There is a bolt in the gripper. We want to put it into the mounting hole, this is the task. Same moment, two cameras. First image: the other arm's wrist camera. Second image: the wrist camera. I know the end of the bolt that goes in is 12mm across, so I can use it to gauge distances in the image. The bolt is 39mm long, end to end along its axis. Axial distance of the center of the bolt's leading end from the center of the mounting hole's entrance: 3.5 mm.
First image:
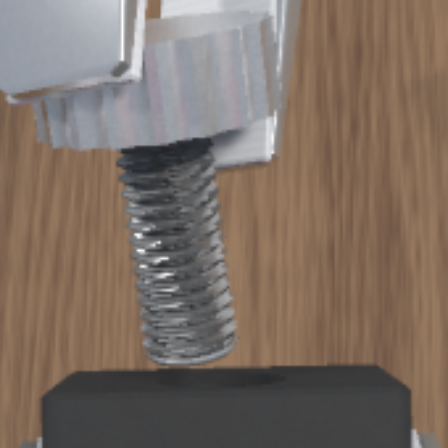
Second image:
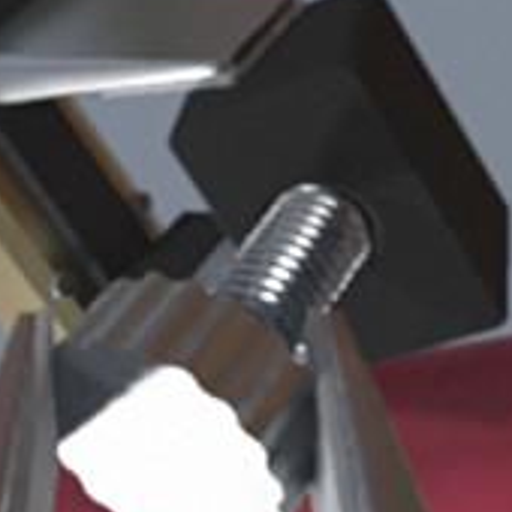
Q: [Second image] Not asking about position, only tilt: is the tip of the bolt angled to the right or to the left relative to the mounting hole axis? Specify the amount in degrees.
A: Right, 16.7°
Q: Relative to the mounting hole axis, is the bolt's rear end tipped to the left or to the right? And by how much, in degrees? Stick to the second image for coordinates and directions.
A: Left, 16.7°
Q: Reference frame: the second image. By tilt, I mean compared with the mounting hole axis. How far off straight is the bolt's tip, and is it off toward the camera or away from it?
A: 6.7°, toward the camera
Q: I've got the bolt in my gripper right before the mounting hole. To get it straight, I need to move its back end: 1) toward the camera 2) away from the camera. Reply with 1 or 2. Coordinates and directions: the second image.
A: 1
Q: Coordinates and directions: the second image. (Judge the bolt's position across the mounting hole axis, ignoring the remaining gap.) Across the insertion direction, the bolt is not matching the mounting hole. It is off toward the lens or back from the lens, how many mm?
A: Toward the lens, 4.7 mm.
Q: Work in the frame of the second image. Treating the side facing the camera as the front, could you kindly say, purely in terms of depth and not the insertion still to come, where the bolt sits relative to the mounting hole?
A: In front of it
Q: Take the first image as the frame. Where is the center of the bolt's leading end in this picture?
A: [191, 349]
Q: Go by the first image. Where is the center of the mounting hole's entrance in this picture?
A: [221, 379]
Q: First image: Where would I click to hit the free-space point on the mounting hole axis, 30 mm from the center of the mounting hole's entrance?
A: [213, 131]
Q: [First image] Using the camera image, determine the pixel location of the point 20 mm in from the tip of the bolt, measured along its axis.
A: [170, 192]
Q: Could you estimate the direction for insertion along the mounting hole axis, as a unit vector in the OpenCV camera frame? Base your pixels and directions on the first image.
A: [0.03, 1.00, -0.04]
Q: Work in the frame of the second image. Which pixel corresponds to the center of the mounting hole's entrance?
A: [320, 235]
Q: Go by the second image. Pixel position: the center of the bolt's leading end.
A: [324, 223]
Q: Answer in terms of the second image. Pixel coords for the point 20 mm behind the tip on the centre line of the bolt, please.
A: [245, 330]
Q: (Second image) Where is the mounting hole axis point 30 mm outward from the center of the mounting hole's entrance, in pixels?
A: [280, 408]
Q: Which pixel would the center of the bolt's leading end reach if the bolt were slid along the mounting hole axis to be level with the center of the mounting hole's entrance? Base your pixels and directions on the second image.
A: [328, 206]
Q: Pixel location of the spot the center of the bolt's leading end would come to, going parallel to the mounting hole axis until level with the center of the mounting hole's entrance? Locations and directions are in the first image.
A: [192, 377]
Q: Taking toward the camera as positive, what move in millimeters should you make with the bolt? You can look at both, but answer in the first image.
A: 3.2 mm
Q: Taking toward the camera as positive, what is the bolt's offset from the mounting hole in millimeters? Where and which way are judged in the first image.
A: -3.2 mm
